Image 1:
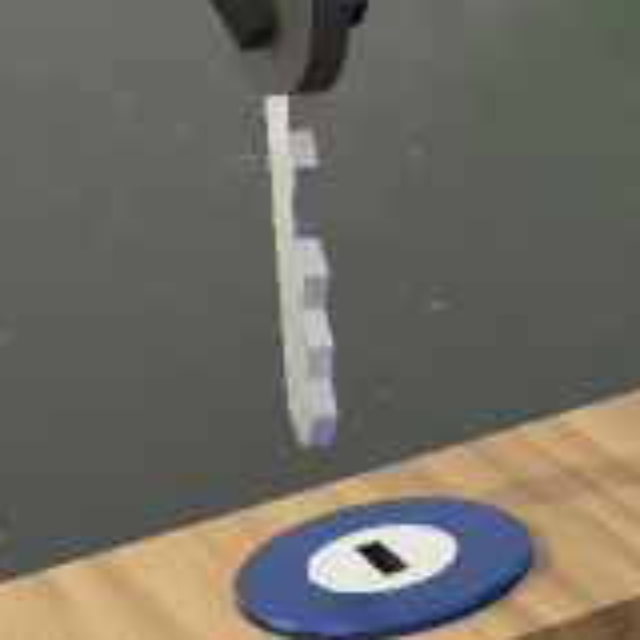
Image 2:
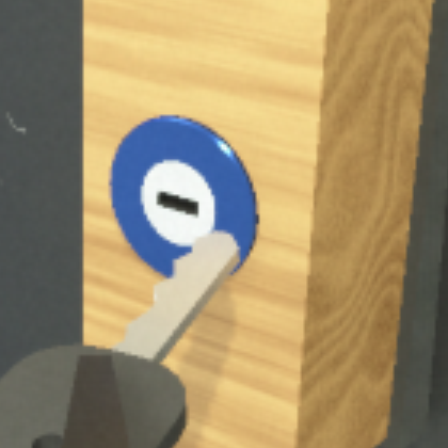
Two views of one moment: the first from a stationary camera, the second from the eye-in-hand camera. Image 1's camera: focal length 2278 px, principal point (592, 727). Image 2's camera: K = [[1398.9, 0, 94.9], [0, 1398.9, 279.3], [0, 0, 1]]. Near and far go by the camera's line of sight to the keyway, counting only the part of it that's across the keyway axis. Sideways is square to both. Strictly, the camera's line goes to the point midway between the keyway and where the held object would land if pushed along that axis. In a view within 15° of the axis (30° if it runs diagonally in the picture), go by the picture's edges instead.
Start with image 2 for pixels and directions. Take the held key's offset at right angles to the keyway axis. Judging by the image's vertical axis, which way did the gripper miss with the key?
Down
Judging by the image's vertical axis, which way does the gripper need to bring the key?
Up
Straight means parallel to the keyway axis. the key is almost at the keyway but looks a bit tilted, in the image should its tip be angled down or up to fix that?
its tip should be angled down.
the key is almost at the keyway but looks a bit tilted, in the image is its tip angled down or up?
its tip is angled up.
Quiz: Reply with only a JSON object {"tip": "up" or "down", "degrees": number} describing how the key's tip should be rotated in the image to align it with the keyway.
{"tip": "down", "degrees": 13}
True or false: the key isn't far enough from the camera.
True
